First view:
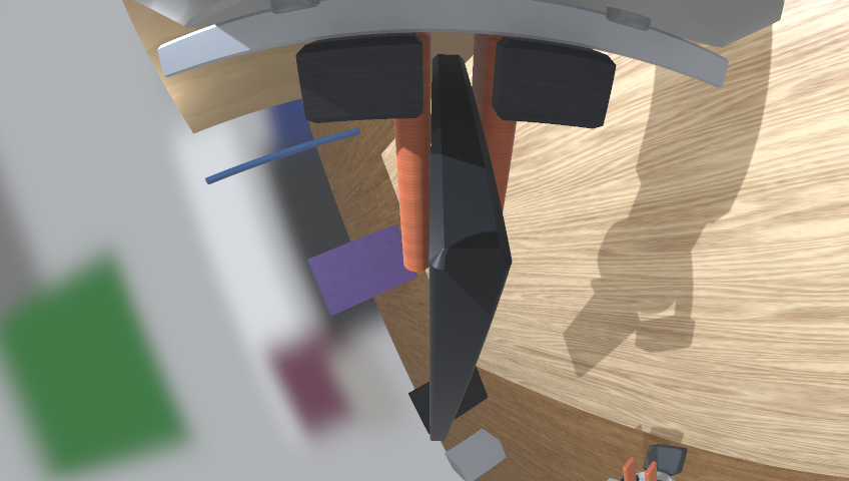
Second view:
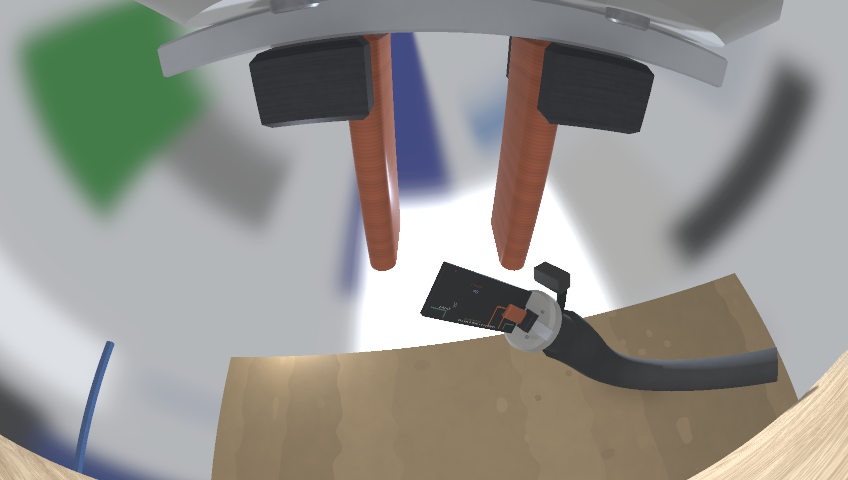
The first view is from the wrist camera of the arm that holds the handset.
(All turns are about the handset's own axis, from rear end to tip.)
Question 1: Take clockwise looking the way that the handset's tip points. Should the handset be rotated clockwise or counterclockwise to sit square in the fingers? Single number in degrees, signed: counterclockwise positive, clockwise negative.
1
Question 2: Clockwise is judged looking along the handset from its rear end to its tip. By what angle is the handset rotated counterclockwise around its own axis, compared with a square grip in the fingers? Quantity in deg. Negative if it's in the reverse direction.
-1
